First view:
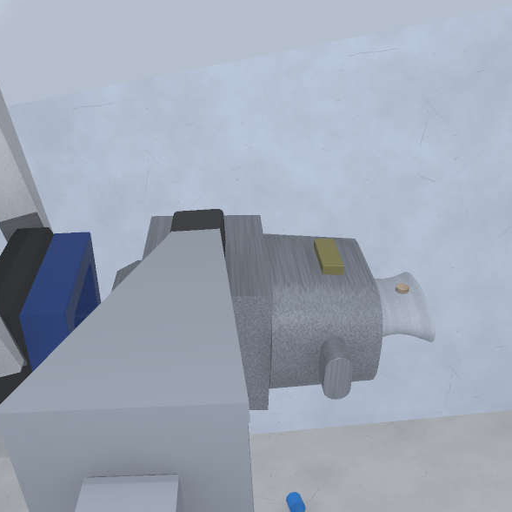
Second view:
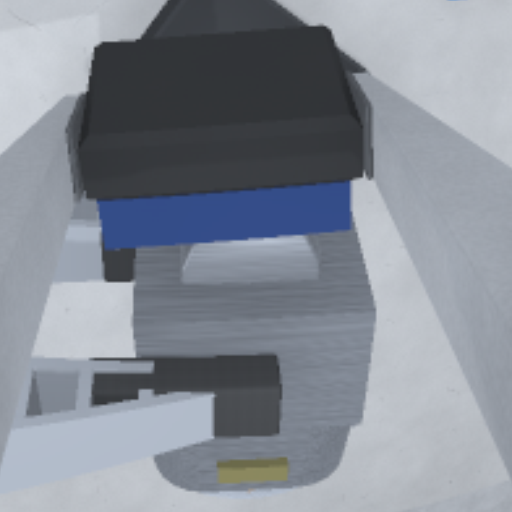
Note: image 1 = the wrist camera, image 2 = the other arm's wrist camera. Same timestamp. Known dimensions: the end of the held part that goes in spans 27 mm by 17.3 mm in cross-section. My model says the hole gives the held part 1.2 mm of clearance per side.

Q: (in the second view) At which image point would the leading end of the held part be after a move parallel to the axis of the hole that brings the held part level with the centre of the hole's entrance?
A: (247, 184)

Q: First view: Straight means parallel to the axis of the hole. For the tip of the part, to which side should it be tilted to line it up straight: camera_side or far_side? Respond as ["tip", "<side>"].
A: ["tip", "camera_side"]

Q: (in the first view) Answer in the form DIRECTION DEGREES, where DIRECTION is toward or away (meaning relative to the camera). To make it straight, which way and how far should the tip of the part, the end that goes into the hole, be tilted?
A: toward 2

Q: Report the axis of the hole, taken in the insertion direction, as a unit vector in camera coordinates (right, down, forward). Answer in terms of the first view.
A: [-1.00, 0.05, -0.02]

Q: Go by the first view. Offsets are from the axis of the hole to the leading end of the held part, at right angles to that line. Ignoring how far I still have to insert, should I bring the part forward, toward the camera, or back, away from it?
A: I should bring it forward.

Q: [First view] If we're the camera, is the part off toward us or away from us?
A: away from us

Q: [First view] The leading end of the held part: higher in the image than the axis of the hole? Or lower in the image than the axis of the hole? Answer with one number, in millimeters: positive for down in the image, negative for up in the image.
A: -2.4

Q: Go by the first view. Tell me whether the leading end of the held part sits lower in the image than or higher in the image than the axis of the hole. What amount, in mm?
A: Higher, 2.4 mm

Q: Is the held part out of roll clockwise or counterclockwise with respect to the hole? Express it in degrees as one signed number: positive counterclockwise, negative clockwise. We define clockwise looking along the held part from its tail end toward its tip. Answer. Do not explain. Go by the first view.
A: 0

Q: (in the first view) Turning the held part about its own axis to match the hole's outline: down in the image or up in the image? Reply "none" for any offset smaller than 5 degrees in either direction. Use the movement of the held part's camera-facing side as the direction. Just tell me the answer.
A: none

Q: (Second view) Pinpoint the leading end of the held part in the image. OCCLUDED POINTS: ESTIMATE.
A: (248, 214)

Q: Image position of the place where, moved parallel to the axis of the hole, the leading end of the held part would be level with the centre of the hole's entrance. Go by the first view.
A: (90, 309)

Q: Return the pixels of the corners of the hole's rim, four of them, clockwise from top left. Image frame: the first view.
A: (90, 262), (98, 315), (84, 379), (74, 319)

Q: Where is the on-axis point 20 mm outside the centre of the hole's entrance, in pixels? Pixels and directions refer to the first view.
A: (158, 314)

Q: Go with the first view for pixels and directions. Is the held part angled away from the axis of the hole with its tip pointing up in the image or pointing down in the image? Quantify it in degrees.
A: Up, 2 degrees

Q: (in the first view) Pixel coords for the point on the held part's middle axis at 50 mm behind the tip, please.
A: (286, 306)

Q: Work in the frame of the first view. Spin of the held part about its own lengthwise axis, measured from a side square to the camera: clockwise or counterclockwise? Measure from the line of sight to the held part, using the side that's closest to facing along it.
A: Counterclockwise

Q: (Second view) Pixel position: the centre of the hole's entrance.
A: (224, 186)

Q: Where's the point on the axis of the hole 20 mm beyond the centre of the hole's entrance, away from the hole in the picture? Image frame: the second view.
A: (230, 266)

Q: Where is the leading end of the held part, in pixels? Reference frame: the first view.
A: (114, 307)

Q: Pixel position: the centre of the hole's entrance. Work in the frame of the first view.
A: (87, 317)

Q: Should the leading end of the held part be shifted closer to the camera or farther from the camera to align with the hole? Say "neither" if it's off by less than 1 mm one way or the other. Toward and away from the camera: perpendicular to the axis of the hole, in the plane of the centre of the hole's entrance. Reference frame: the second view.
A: neither

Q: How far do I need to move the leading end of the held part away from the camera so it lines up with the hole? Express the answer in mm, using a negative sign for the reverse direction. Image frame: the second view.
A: -0.1

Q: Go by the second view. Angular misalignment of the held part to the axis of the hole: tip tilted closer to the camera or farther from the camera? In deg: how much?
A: Closer, 1 degree

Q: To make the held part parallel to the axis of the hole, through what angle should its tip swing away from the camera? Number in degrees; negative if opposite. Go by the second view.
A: +1
